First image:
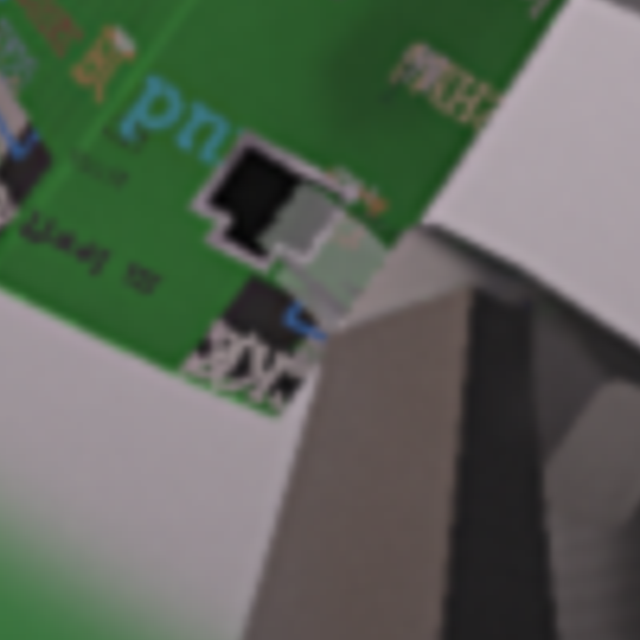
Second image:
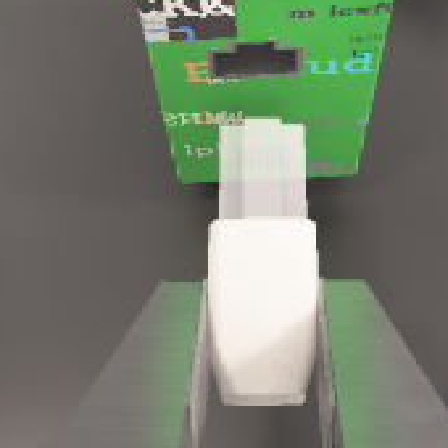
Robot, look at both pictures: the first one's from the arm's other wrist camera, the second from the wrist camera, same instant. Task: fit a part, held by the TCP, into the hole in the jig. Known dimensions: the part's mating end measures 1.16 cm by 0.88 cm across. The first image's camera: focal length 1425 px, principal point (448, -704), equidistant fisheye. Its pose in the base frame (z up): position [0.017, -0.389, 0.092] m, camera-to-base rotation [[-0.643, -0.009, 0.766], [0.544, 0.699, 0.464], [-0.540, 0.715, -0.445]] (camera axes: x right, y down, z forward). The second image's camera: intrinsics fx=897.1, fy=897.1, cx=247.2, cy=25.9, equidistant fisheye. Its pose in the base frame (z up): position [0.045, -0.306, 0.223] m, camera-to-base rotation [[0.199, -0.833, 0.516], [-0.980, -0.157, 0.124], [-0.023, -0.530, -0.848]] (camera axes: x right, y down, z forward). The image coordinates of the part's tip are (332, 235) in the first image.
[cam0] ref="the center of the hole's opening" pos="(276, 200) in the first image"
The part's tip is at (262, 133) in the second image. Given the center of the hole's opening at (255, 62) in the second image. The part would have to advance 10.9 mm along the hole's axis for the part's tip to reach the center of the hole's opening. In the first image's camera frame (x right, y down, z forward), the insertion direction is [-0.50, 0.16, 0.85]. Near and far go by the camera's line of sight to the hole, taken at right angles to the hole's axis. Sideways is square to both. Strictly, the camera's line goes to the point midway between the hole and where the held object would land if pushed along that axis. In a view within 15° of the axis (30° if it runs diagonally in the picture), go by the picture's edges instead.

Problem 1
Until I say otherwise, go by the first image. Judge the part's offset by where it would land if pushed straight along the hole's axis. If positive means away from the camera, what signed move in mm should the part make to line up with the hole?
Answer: +1 mm
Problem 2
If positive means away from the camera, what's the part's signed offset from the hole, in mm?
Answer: -1 mm
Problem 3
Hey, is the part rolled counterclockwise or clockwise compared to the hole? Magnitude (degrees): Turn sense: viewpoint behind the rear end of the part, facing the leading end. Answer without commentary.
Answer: 0.0°
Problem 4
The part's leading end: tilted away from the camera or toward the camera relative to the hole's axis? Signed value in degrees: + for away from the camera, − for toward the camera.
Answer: -2.3
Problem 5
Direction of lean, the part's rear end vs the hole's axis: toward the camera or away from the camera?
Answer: Away
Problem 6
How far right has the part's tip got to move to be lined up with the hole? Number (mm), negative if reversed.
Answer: -1
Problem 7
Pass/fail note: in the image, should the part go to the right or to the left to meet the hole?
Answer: To the left
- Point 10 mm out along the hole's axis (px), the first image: (324, 245)
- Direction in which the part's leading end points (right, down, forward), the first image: [-0.53, 0.13, 0.84]
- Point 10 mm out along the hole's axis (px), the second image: (258, 124)
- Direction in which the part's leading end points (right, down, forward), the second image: [0.01, -0.85, 0.53]
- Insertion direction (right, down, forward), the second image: [-0.04, -0.85, 0.53]
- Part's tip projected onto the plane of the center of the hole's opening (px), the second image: (259, 67)
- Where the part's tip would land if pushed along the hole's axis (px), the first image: (279, 187)
